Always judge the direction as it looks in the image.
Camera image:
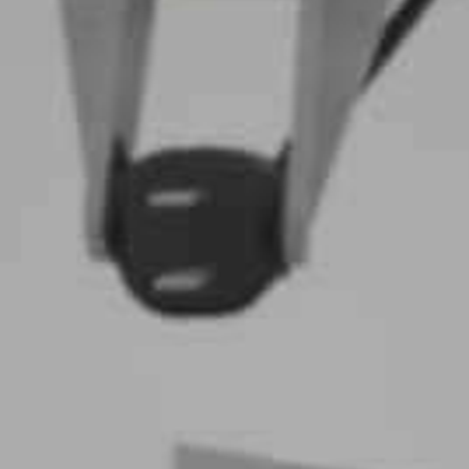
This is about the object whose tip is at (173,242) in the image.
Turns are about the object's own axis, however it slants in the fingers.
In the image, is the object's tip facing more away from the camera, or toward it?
toward

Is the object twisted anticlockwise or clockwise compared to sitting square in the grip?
anticlockwise
